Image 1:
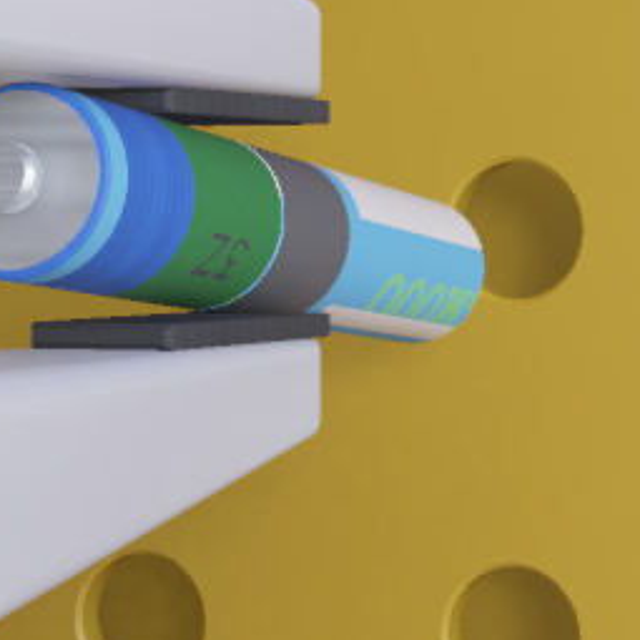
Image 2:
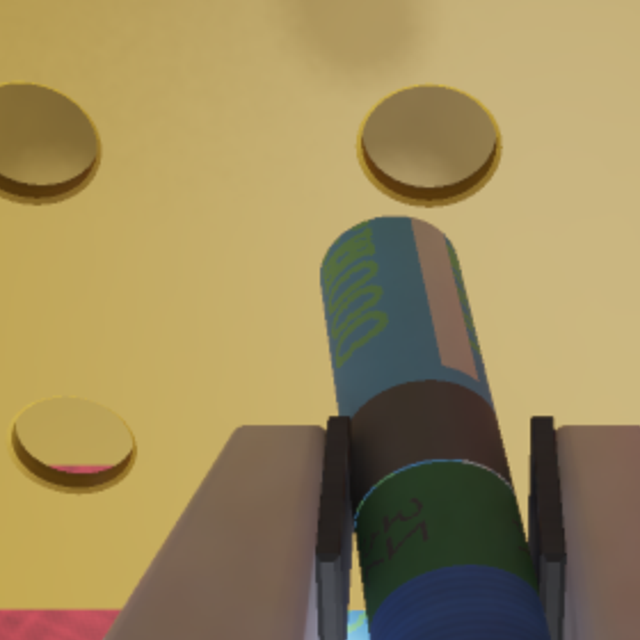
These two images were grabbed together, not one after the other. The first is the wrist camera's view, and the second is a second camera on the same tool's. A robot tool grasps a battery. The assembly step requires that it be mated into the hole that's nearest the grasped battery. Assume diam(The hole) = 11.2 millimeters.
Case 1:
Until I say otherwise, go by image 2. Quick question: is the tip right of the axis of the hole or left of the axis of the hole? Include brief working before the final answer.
Tip at [389, 270], hole at [429, 147]
Gap along the axis ≈ 16.6 mm
Pushed straight in, it lands at [393, 150]
Its miss has a component of 35.4 px left
Scale that way ≈ 12.19 px/mm
Offset = 35.4 / 12.19 = 2.9 mm
Answer: left

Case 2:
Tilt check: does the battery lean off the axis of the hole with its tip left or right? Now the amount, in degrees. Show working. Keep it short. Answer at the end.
Tip at [389, 270]
30 mm back along its center line: [443, 553]
If it were straight, that would be at [378, 557]
The difference has a component of 65.0 px right
At about 16.17 px/mm, that's 65.0 / 16.17 = 4.0 mm
Its back end leans asin(4.0 / 30) = 8° that way, so its tip points left
Answer: left, 8°
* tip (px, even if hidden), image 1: [418, 271]
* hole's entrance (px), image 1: [513, 230]
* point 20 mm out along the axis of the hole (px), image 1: [391, 232]
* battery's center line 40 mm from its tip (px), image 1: [64, 190]
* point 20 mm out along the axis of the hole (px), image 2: [427, 293]
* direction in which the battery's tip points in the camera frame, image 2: [-0.13, -0.58, 0.81]
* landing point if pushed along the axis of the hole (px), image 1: [517, 266]
